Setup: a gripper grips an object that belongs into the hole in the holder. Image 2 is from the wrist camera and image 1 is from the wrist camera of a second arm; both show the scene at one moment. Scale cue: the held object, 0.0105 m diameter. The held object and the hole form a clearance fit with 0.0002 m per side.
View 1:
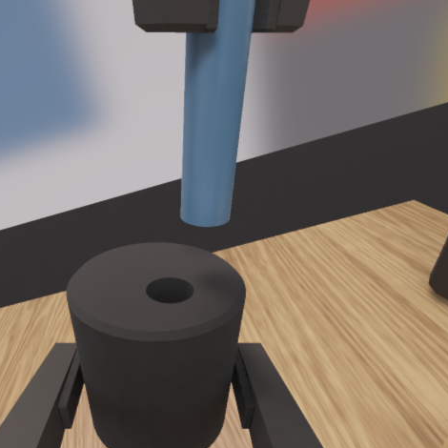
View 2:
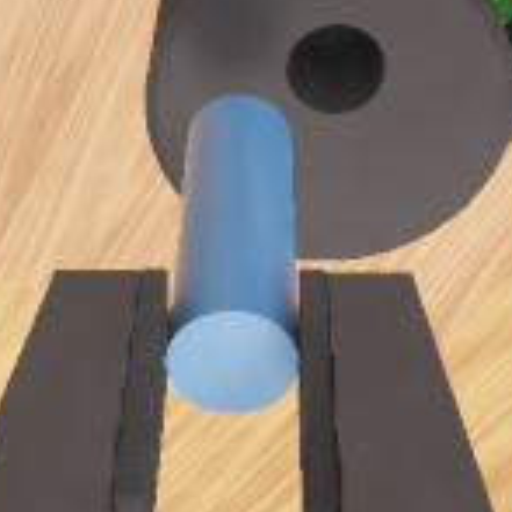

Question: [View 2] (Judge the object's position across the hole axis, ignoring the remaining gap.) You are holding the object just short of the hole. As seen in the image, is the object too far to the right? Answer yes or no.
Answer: No
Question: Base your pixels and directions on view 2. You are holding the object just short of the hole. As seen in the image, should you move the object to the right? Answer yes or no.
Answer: Yes
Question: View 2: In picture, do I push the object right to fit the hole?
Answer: Yes
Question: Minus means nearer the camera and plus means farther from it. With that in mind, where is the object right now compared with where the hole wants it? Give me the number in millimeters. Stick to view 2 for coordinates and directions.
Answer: +0.7 mm
